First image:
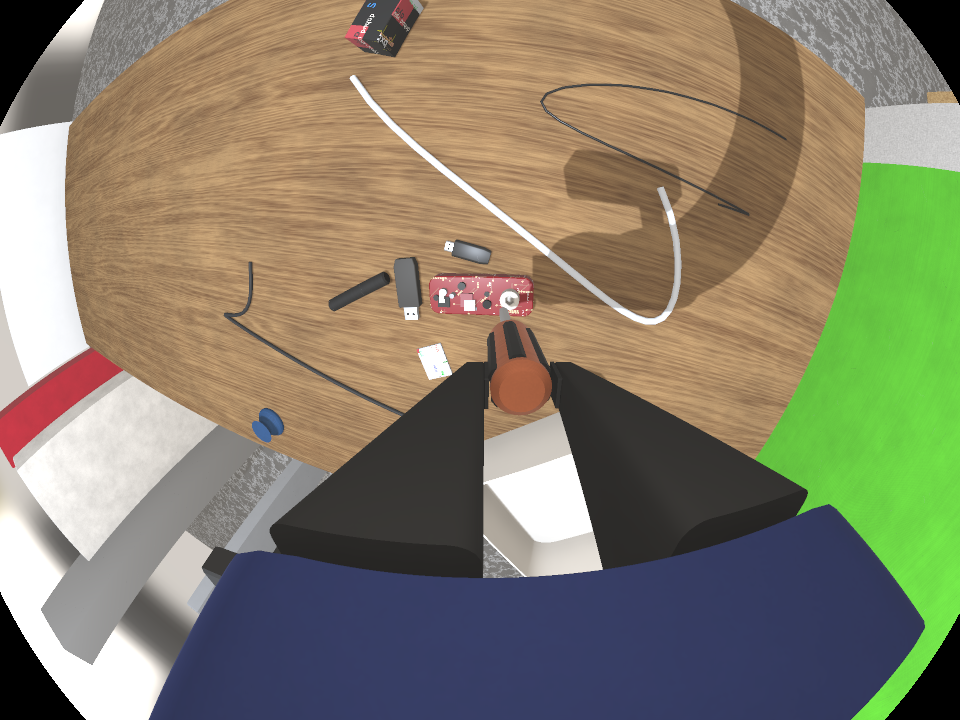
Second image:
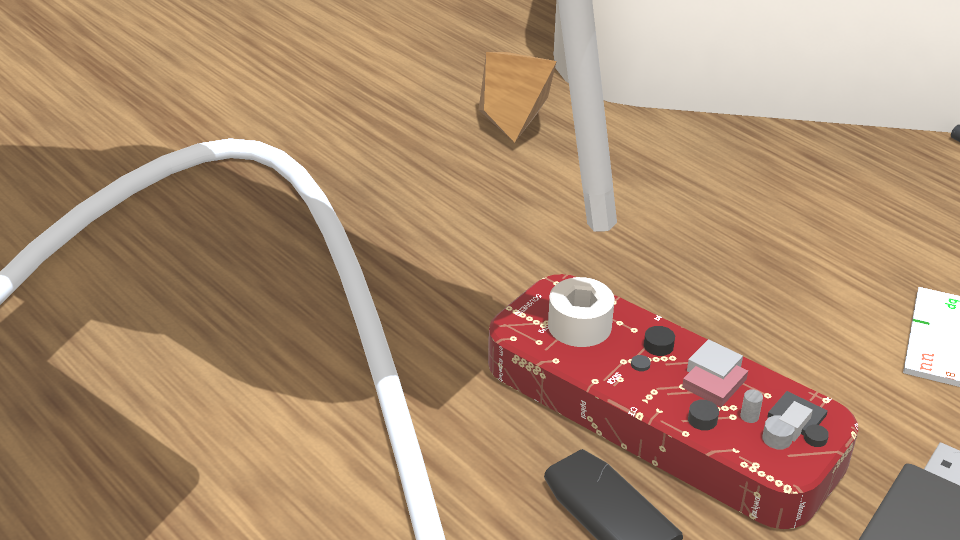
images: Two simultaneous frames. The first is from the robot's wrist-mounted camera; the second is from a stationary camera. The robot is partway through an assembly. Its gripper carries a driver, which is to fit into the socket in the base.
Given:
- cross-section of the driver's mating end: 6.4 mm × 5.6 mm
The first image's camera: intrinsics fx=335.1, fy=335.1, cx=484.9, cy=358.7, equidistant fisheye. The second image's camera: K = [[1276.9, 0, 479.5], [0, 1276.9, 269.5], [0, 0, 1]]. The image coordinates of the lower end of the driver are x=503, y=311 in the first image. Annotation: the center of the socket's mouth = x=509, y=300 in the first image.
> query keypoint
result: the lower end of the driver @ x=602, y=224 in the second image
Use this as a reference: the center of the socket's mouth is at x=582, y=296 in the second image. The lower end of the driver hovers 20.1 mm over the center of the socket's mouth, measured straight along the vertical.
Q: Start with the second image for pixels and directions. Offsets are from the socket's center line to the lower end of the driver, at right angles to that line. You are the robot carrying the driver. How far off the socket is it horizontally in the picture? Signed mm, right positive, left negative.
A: +3.1 mm
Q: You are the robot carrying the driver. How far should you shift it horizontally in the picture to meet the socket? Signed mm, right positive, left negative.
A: -3.1 mm
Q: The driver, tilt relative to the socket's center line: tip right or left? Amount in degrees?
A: 10 deg right
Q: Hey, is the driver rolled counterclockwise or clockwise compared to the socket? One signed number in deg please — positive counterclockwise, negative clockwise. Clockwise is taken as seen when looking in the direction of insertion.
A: 0
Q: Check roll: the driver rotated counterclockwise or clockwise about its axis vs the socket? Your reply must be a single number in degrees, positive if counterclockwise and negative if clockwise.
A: 0
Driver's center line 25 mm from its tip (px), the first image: x=505, y=319
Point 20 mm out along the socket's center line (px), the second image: x=587, y=224
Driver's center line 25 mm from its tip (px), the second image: x=590, y=125
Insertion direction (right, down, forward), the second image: [-0.01, 0.78, 0.62]
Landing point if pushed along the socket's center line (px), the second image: x=596, y=297
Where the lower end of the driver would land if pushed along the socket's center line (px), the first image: x=505, y=302
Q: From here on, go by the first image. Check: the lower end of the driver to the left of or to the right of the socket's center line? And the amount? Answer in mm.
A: 2.0 mm left
